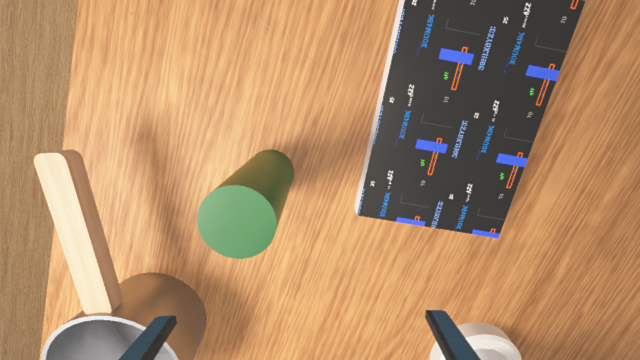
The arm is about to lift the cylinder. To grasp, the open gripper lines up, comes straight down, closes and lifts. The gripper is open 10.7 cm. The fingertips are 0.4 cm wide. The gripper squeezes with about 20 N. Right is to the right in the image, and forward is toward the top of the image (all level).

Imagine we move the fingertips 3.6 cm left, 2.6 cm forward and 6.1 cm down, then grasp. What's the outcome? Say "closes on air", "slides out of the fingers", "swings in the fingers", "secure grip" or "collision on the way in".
secure grip

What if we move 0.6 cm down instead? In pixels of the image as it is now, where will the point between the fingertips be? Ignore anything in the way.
[301, 306]

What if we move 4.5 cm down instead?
[305, 260]

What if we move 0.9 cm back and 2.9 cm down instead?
[304, 291]

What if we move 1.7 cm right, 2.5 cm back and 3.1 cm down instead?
[336, 313]
